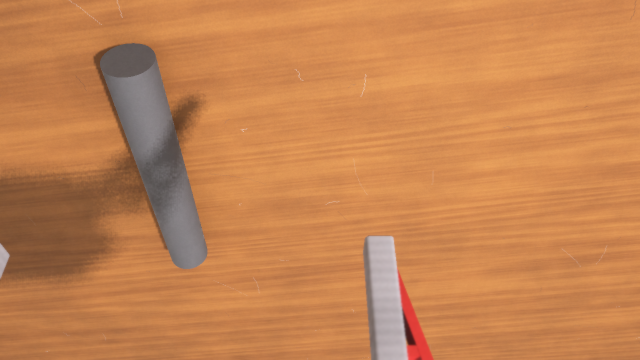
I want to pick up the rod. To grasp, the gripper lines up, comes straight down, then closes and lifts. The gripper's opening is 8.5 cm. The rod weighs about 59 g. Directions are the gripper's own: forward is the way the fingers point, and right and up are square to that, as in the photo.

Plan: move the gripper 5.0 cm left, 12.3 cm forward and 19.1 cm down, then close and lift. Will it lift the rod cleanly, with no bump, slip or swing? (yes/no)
yes

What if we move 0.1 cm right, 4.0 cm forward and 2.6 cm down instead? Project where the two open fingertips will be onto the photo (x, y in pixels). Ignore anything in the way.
(86, 185) and (352, 184)
